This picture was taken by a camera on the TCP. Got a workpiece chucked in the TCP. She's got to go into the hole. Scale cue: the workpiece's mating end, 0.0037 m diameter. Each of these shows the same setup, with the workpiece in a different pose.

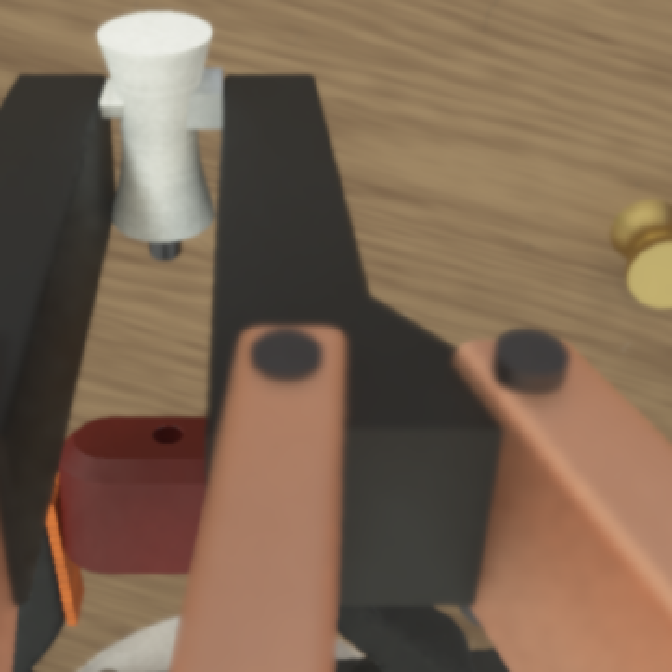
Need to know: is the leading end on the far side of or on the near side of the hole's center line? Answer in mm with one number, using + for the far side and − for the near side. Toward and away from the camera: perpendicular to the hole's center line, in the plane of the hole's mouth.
-7.1
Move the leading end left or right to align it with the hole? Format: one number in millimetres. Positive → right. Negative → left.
-0.3
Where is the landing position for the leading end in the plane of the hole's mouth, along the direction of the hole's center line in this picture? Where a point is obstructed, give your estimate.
(171, 468)
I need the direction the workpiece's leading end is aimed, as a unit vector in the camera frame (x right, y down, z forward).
[0.00, 0.87, 0.50]

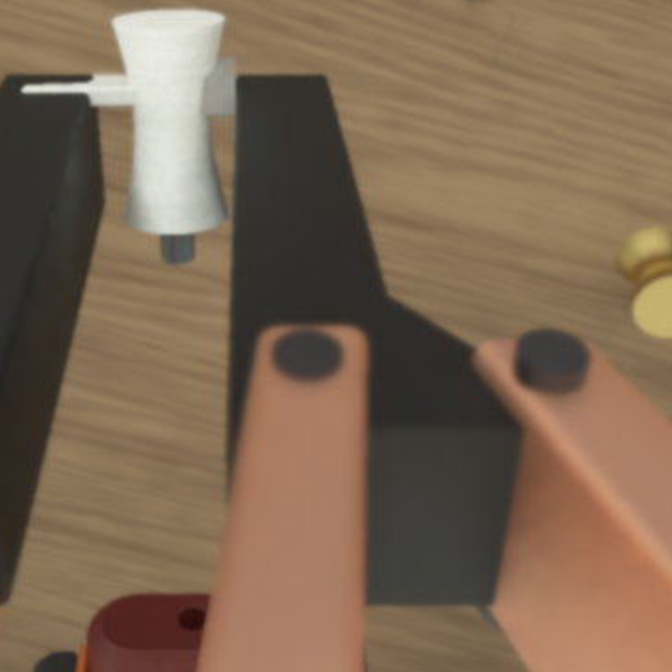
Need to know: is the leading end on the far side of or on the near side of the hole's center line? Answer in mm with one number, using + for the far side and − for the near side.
-1.4
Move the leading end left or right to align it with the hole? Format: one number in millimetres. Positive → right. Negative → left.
0.3
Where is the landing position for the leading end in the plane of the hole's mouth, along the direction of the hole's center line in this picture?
(190, 626)
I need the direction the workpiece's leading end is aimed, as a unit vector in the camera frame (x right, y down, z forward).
[0.01, 0.95, 0.31]

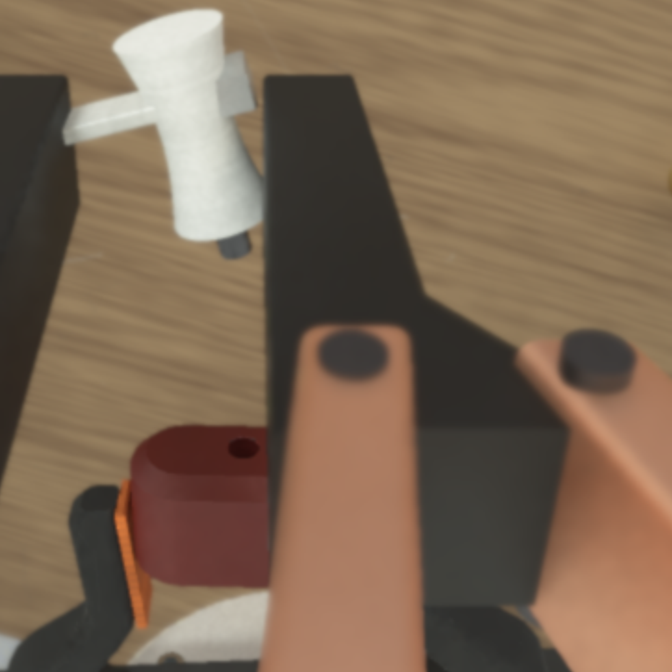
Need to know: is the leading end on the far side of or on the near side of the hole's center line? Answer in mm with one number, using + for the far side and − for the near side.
-0.8
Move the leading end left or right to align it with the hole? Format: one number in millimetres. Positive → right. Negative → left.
0.7
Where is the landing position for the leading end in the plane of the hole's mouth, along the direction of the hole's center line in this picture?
(237, 451)
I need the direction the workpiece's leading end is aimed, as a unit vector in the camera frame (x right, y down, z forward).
[0.26, 0.87, 0.41]

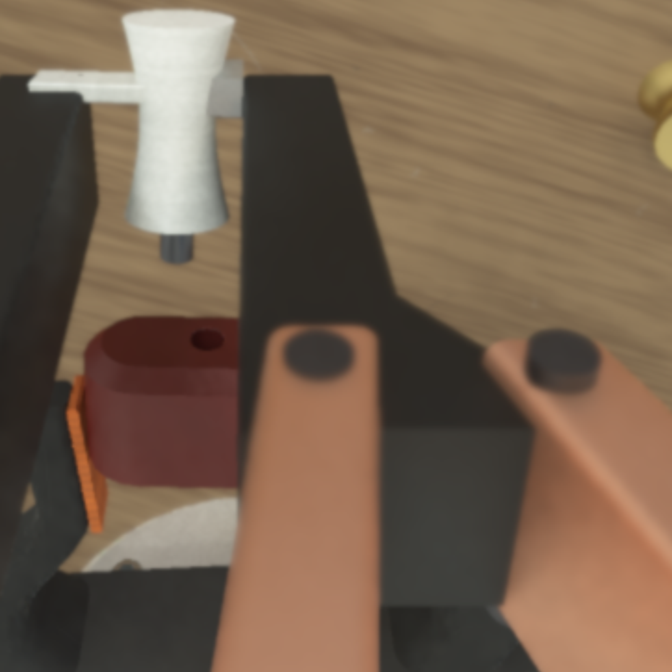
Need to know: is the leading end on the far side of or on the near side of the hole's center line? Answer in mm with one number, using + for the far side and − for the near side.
1.2
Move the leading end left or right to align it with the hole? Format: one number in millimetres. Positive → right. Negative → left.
3.4
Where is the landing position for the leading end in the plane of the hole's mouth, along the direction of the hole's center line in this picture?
(177, 332)
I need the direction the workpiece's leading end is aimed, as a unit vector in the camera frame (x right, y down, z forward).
[-0.03, 0.95, 0.31]

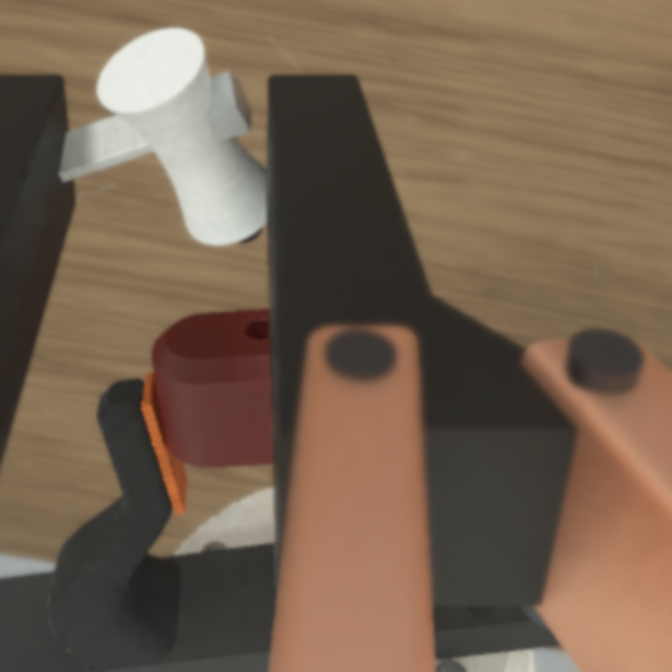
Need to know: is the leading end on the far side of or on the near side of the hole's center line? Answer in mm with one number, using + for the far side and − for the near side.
-2.9
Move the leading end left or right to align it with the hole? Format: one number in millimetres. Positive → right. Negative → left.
0.3
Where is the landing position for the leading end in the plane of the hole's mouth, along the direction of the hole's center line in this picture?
(260, 344)
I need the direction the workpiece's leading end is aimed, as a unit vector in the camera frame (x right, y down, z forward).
[0.36, 0.64, 0.68]

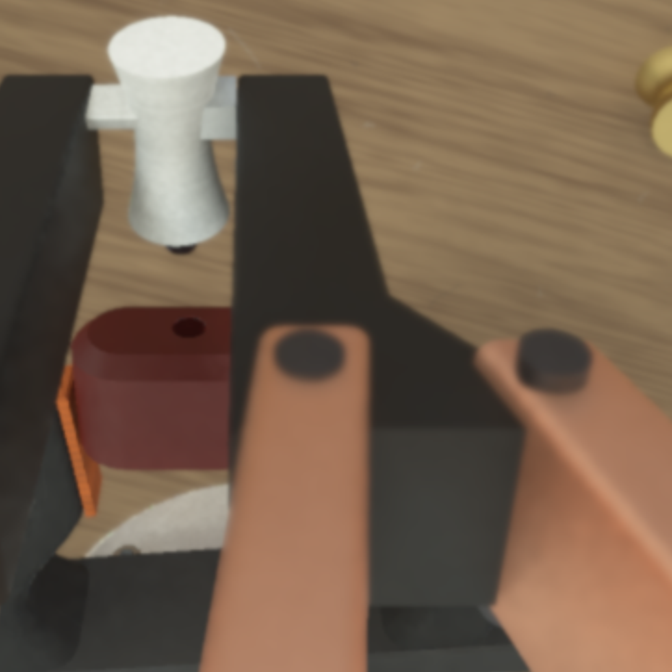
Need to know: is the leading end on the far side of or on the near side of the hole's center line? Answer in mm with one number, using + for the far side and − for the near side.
0.8
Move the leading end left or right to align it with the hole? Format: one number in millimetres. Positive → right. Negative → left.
0.5
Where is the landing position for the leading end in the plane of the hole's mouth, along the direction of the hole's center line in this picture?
(184, 323)
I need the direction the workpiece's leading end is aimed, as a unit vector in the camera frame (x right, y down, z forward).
[0.01, 0.78, 0.62]

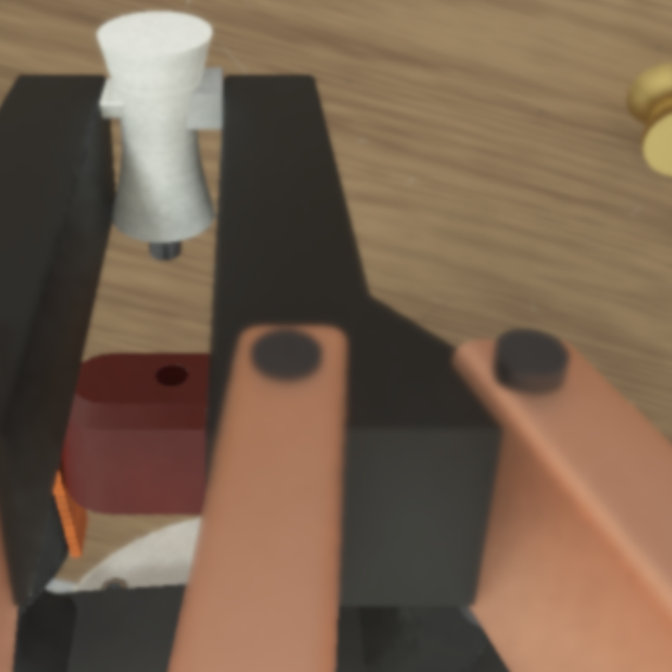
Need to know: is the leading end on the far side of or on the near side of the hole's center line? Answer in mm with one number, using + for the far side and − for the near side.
0.0
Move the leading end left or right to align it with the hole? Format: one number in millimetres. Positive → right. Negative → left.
0.0
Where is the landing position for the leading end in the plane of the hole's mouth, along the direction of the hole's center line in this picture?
(171, 374)
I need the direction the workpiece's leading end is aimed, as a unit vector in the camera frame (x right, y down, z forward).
[0.00, 0.87, 0.50]
